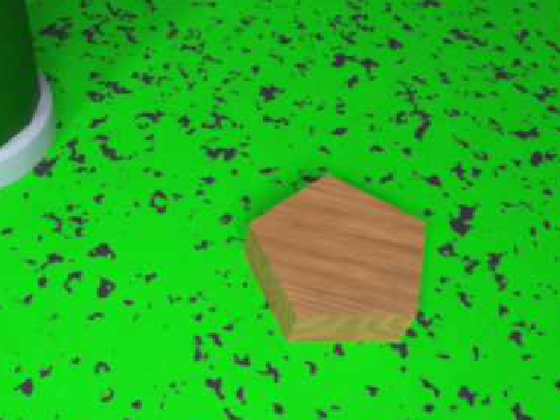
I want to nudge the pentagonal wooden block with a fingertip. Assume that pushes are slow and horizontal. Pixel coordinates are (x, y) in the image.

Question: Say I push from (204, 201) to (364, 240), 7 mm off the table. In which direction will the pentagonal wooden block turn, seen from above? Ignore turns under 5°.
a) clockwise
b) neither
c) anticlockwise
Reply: a

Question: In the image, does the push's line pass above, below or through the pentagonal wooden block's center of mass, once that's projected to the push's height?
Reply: Above it

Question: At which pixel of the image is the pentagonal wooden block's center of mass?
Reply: (335, 262)
